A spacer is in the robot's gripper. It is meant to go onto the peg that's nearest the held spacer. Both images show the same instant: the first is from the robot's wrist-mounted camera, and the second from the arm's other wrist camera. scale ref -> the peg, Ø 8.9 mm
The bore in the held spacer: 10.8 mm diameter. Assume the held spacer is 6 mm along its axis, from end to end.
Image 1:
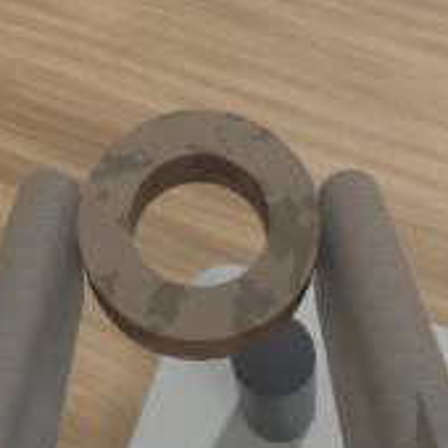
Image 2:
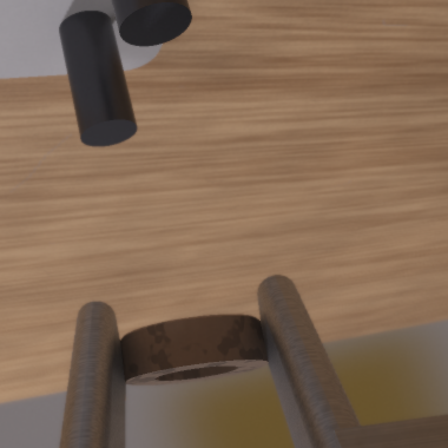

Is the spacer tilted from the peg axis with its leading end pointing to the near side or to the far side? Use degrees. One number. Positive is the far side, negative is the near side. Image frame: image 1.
1.3

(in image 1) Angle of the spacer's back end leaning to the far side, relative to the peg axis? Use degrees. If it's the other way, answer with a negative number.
-1.3

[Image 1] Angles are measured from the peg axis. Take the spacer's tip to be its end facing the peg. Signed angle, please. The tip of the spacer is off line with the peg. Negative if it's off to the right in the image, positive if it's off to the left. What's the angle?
5.1°

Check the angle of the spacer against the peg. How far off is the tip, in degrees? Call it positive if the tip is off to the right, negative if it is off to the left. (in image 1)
-5.1°

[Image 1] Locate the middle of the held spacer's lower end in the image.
[199, 244]

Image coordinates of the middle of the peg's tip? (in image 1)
[272, 354]

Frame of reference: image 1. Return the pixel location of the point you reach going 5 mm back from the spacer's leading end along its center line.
[199, 220]

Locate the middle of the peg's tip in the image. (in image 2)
[109, 133]

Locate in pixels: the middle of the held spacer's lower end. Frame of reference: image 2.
[189, 330]

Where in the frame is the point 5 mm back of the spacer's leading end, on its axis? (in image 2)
[196, 369]

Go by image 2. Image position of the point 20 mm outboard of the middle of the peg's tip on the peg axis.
[137, 260]

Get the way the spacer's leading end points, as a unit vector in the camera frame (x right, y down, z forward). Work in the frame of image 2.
[-0.12, -0.89, 0.45]

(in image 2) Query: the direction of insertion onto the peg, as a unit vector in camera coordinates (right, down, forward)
[-0.21, -0.87, 0.44]

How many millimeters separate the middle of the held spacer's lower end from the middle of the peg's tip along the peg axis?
30.8 mm

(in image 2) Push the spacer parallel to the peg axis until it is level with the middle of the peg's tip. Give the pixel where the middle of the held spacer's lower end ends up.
[139, 126]

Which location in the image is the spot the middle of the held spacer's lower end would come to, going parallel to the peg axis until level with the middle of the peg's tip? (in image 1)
[226, 356]

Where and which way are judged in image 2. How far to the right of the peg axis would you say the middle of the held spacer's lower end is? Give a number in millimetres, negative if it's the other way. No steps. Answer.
4.8
